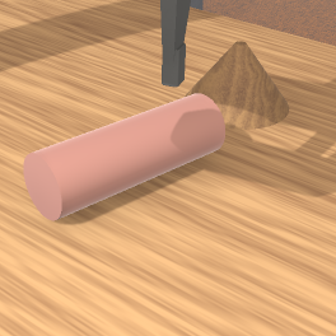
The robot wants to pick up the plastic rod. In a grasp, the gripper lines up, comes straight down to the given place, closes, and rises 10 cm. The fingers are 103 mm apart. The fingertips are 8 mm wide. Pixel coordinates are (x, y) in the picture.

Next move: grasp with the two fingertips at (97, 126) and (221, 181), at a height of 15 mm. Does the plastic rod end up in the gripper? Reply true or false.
true
